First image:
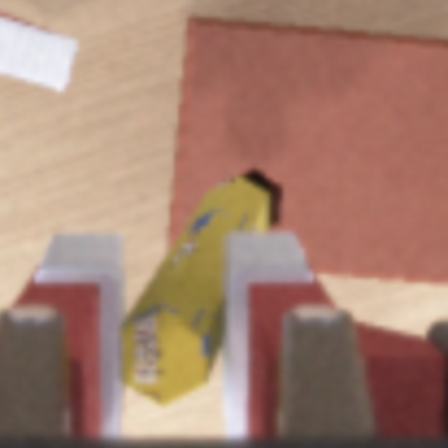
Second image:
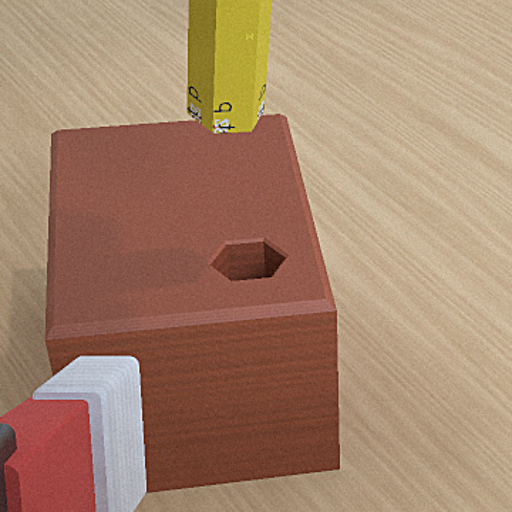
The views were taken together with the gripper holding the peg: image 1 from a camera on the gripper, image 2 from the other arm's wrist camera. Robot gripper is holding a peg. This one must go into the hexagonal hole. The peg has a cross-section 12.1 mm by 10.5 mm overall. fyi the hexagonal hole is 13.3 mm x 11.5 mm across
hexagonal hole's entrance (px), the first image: (252, 202)
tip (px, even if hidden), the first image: (237, 209)
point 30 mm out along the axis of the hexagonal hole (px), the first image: (263, 221)
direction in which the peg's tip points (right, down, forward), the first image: [0.15, -0.27, 0.95]
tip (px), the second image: (226, 114)
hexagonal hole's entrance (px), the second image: (247, 258)
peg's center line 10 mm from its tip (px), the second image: (228, 58)
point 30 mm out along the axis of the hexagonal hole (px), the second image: (235, 102)
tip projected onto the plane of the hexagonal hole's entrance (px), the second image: (239, 275)
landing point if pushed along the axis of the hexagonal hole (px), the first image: (229, 190)
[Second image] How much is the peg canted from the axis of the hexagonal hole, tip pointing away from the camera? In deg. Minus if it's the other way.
8
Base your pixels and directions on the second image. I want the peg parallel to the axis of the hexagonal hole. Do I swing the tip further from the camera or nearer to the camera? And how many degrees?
8° nearer
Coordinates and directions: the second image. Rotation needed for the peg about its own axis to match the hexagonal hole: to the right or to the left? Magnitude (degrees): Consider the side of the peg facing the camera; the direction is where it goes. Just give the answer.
5° left
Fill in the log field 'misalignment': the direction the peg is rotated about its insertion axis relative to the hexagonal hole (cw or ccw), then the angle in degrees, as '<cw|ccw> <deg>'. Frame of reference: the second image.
ccw 5
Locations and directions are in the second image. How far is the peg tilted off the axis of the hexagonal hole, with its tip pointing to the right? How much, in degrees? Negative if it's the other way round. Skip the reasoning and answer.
-6
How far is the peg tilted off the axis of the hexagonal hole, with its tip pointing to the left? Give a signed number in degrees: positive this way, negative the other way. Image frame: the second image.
6
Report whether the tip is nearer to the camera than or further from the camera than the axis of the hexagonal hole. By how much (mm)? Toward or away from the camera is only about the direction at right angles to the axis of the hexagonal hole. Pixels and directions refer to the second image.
5 mm nearer
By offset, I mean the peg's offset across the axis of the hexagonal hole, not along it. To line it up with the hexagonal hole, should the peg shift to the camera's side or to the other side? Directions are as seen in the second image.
the other side
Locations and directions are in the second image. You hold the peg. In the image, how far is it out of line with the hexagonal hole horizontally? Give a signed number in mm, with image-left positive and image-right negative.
+2 mm
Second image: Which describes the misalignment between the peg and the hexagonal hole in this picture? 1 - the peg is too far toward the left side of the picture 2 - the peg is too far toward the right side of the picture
1
